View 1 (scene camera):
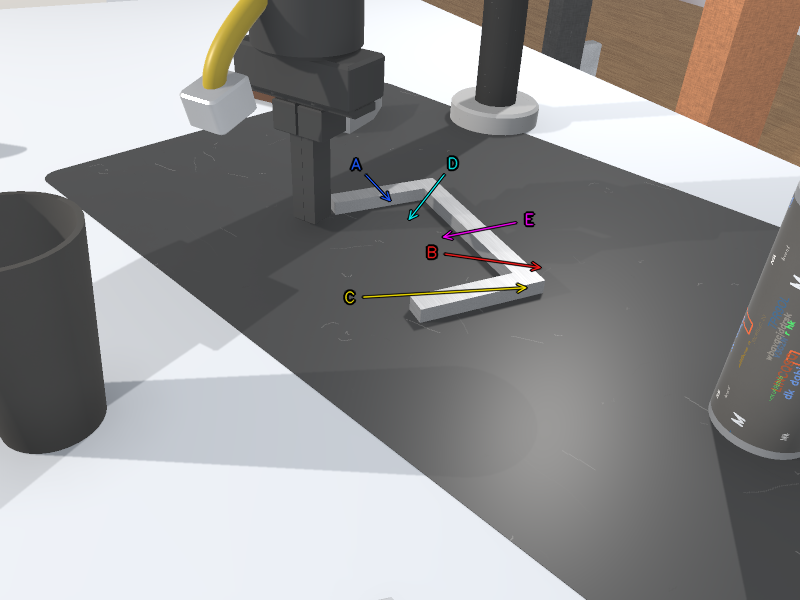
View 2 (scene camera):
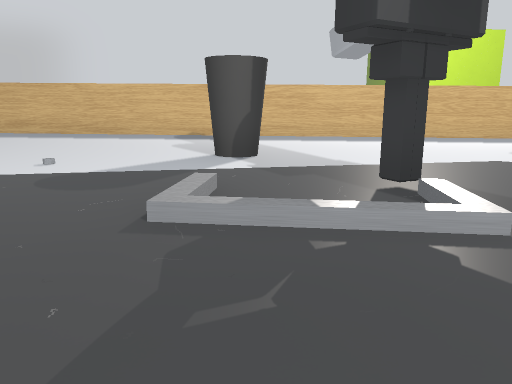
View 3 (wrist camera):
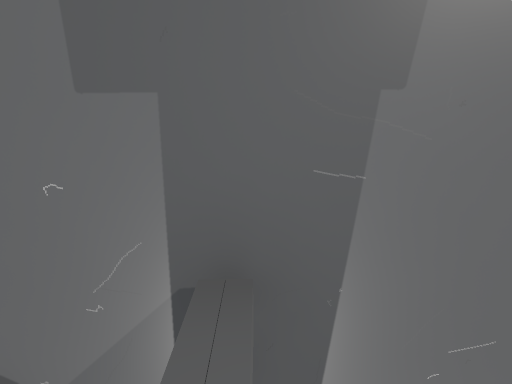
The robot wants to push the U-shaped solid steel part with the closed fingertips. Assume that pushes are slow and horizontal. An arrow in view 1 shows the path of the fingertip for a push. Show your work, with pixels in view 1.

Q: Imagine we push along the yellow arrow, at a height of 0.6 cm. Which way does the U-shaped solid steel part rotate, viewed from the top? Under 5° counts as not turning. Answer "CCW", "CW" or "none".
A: Center of mass: [446, 236]
Path: [363, 297] to [525, 287]
Looking along the push, its line passes 7.3 cm right of the center of mass.
Pushing on the right turns it counterclockwise.
Answer: CCW
